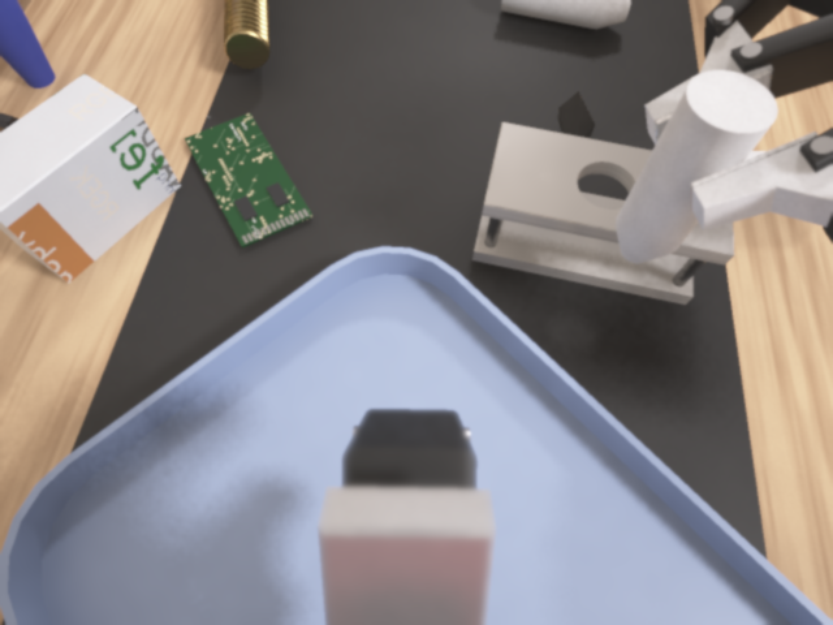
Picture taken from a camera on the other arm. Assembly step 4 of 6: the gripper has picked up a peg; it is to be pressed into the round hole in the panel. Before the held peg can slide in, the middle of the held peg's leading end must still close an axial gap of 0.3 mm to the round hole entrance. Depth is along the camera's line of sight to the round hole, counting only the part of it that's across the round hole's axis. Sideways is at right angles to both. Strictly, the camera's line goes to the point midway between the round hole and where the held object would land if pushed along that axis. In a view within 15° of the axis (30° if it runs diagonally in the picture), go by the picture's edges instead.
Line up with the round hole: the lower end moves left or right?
left
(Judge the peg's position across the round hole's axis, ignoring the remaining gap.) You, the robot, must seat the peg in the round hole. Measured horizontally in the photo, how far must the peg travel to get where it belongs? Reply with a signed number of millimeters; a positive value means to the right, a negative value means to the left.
-18.9 mm
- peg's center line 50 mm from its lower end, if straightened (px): [710, 142]
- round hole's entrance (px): [607, 185]
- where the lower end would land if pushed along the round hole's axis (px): [634, 252]
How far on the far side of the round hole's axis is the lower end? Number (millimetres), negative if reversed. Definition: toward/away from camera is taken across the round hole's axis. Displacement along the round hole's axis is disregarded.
-20.4
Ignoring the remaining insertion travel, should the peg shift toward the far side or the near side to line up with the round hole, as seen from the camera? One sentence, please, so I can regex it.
It should shift toward the far side.
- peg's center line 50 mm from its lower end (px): [708, 137]
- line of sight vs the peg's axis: 40°
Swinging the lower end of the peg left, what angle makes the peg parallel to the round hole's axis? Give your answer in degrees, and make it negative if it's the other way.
1
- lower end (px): [634, 251]
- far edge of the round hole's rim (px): [619, 165]
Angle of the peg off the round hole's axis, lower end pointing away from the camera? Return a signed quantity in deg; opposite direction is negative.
-1
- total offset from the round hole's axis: 27.8 mm
